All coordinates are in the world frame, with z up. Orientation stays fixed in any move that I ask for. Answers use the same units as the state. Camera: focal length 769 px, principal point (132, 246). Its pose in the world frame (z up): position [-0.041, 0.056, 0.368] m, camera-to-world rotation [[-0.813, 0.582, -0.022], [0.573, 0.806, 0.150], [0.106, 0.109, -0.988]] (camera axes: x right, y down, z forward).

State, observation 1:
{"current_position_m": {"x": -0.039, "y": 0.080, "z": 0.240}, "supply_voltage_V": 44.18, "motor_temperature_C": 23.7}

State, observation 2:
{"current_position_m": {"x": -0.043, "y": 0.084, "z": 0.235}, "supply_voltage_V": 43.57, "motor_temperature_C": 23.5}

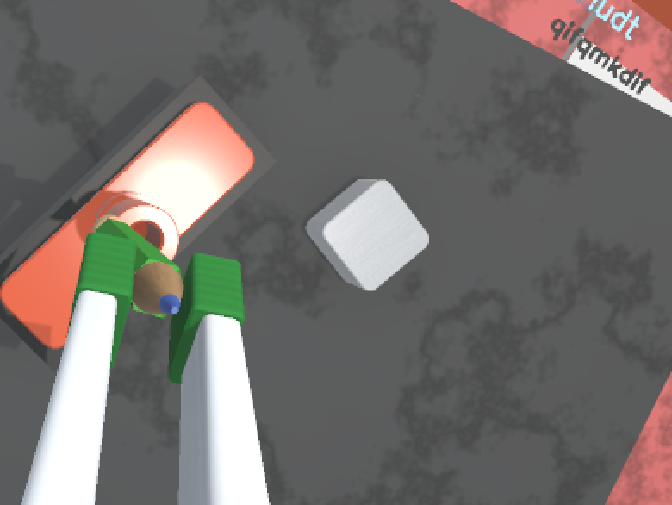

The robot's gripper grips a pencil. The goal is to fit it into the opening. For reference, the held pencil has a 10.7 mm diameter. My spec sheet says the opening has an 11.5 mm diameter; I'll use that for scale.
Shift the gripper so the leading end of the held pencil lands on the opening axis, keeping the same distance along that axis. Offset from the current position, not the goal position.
{"x": -0.008, "y": 0.011, "z": 0.000}
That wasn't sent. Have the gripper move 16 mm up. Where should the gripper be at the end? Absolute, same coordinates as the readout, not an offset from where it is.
{"x": -0.043, "y": 0.084, "z": 0.251}
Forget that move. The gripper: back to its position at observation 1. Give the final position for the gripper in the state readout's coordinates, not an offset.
{"x": -0.039, "y": 0.080, "z": 0.240}
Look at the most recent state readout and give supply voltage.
43.57 V
